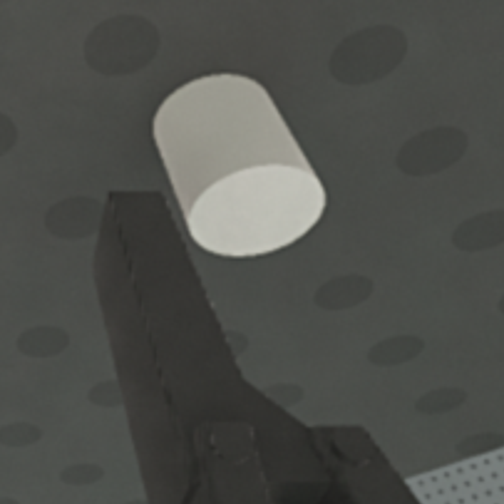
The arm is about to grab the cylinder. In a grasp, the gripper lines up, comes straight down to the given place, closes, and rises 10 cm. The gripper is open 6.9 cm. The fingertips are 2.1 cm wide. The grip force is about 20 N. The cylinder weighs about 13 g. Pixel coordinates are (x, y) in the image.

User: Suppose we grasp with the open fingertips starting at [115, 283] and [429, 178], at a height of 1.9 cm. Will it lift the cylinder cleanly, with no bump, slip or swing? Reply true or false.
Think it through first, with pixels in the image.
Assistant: Way in: clear.
The fingers overlap it by 0.9 cm from their tips.
They meet a corner or a slope.
That's too steep for friction to hold.
Answer: false
